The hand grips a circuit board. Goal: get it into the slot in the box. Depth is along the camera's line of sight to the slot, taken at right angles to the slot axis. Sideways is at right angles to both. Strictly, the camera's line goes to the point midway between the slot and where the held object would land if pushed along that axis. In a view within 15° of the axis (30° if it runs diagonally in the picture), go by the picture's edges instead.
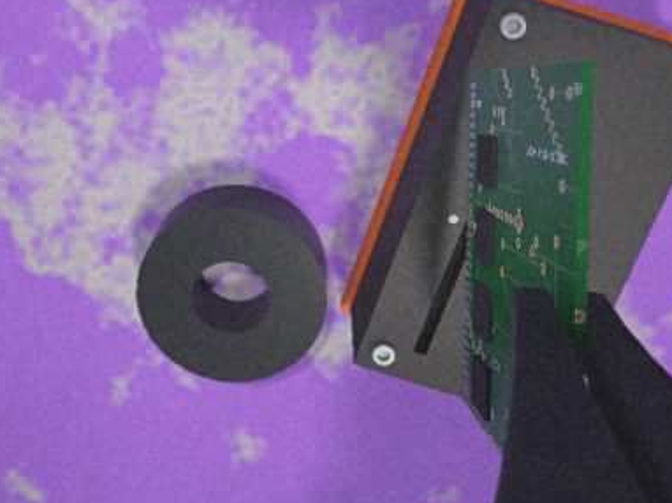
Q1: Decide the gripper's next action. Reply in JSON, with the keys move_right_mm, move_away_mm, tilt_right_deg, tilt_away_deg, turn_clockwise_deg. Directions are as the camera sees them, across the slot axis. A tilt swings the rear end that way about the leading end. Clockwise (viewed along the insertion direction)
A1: {"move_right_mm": 1.2, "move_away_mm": 4.1, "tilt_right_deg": -10, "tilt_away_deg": 11, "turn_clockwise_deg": 16}
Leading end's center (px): [470, 235]
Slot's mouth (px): [472, 224]
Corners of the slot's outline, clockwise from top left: [523, 79], [537, 84], [425, 355], [412, 351]
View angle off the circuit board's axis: 17.9°
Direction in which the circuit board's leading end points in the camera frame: [-0.02, 0.00, 1.00]
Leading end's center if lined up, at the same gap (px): [483, 250]
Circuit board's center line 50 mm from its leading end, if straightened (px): [531, 381]
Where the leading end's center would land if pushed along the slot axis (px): [459, 210]
